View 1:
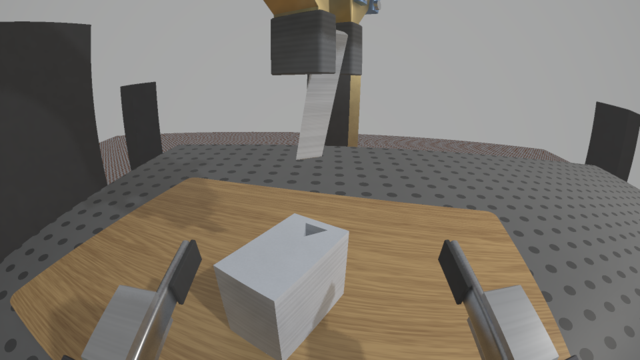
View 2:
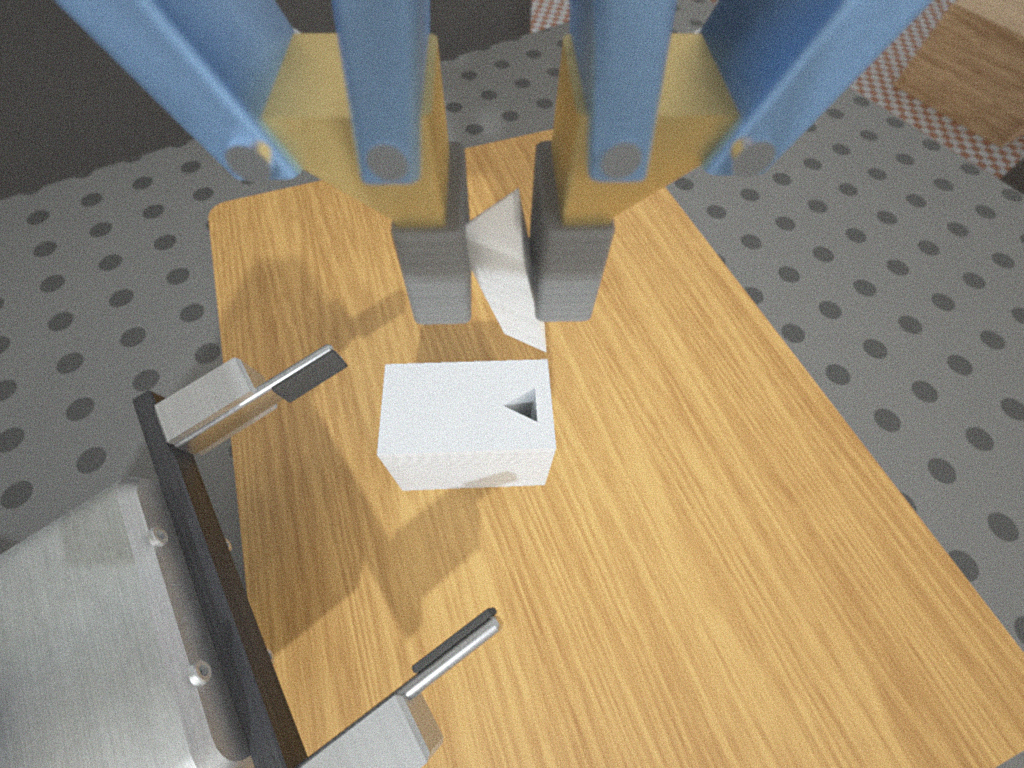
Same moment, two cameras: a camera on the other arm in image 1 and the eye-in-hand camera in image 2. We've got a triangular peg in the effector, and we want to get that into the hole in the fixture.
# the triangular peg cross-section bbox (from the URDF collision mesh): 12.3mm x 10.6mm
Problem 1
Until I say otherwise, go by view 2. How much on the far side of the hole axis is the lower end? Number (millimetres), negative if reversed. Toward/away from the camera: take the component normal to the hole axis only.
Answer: 4.0

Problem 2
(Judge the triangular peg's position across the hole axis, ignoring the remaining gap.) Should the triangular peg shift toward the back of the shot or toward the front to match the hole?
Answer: Toward the front
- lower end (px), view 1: [305, 154]
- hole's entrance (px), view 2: [525, 405]
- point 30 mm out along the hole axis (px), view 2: [530, 357]

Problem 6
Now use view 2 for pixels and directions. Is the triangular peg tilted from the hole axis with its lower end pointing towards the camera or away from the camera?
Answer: away
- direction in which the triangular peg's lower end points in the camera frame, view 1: [-0.17, 0.77, 0.62]
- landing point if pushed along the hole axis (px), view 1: [305, 227]

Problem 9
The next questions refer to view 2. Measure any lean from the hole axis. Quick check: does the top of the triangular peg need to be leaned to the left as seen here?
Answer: No.

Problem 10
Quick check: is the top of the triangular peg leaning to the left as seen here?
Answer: Yes.
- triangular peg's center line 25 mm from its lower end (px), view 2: [520, 297]
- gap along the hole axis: 36.7 mm
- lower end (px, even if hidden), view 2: [531, 331]
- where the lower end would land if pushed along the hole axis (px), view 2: [524, 394]
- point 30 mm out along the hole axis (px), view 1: [312, 171]
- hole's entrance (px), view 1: [312, 229]

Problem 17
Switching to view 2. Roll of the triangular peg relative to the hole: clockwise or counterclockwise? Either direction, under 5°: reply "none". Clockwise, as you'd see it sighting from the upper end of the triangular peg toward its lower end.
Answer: none

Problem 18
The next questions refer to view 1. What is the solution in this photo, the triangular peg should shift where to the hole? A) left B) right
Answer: B

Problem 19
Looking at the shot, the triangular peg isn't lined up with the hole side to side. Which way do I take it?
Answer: Right
